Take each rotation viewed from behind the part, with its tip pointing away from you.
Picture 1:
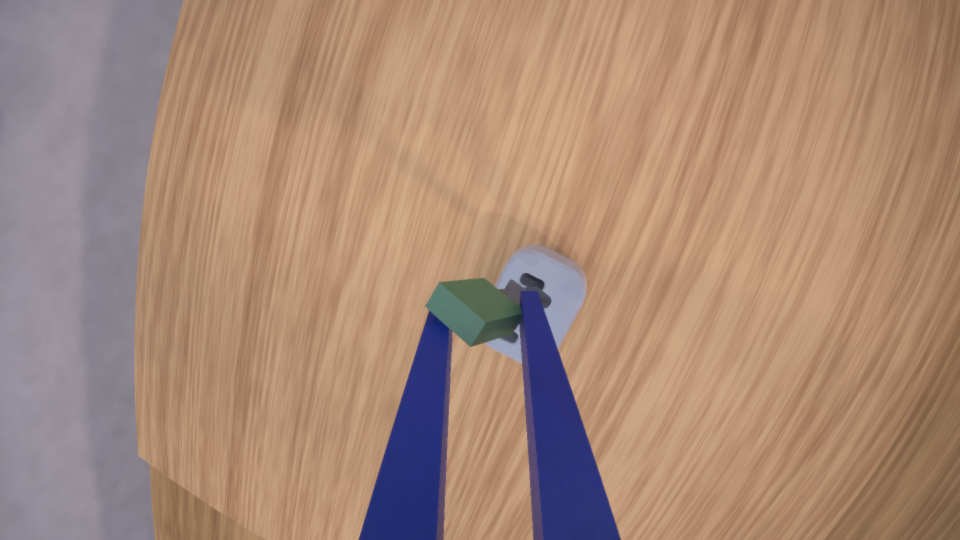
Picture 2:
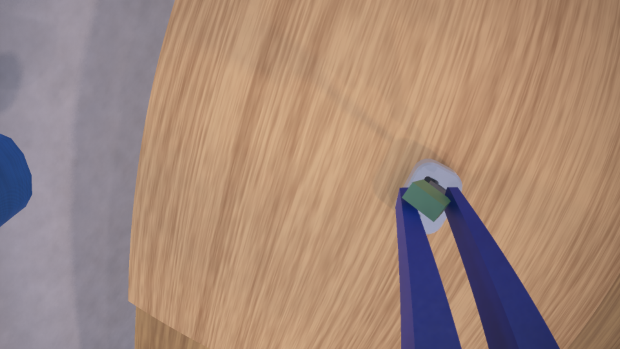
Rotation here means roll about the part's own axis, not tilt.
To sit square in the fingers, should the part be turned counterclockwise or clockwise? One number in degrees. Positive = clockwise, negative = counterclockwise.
-34
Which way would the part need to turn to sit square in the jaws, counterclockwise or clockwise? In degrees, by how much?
34° counterclockwise
